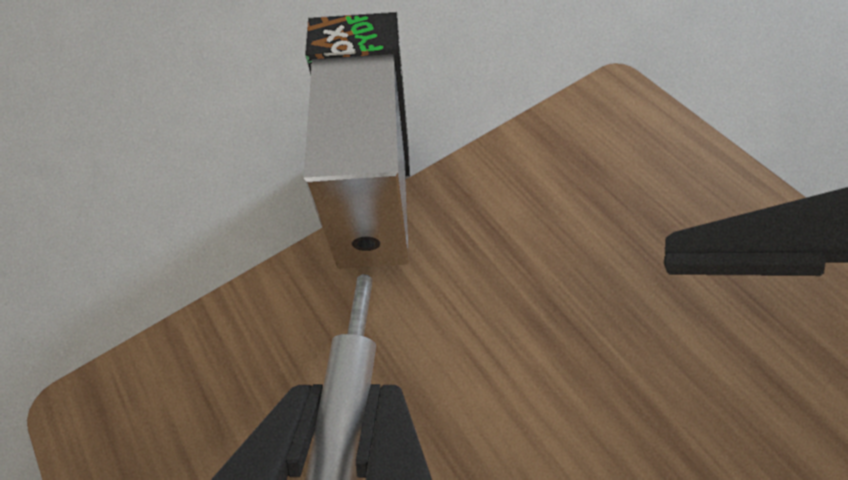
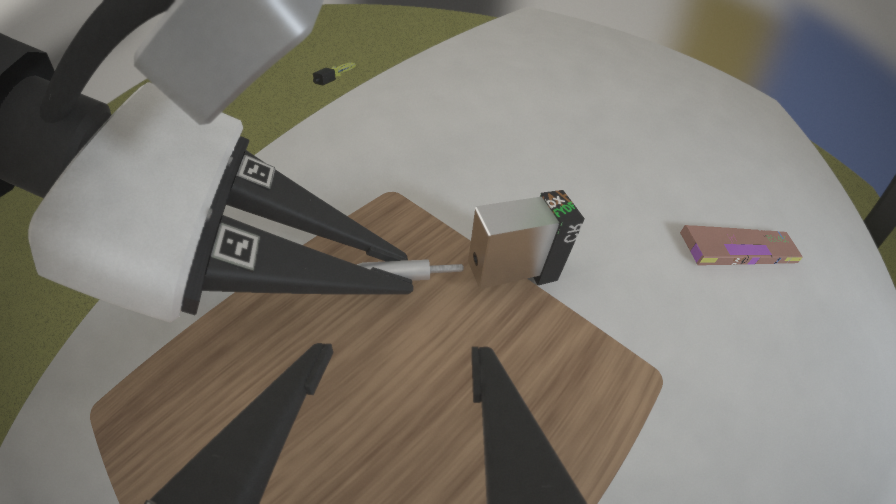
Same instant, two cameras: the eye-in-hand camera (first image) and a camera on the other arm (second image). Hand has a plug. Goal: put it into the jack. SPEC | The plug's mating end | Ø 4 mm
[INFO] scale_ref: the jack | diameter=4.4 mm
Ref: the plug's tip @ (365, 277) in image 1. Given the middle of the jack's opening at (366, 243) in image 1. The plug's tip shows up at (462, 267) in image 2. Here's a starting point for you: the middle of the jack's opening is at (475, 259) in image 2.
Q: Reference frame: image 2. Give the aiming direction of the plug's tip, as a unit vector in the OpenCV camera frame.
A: [0.99, -0.04, 0.16]
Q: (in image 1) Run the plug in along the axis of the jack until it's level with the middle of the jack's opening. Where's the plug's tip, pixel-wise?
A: (365, 256)
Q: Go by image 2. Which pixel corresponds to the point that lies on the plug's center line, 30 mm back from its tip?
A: (405, 270)
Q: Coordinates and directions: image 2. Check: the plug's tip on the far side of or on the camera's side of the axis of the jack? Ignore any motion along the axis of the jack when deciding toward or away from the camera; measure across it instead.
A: far side
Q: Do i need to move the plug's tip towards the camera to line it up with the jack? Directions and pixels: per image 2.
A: yes
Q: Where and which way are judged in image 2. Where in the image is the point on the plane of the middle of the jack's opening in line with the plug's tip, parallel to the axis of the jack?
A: (473, 265)
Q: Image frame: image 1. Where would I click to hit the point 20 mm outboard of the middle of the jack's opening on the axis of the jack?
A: (366, 318)
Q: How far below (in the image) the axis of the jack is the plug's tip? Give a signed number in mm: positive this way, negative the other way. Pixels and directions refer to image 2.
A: 3.2
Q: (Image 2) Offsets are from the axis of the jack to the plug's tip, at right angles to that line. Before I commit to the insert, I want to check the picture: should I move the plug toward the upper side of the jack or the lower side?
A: Move it toward the upper side in the picture.
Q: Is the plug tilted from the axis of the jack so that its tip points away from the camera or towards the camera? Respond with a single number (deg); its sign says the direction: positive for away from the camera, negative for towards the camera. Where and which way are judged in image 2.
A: -2.7
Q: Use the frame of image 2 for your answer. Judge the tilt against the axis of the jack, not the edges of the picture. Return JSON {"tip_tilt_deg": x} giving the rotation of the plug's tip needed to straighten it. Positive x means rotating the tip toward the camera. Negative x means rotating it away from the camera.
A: {"tip_tilt_deg": -2.7}
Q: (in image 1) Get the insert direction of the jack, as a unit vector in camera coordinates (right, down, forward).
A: [-0.05, -0.86, 0.51]
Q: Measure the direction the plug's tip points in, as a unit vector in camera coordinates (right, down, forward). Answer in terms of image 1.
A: [0.09, -0.83, 0.54]
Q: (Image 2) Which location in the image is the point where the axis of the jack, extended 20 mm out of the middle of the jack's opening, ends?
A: (437, 266)
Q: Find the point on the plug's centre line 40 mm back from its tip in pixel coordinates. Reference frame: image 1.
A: (338, 439)
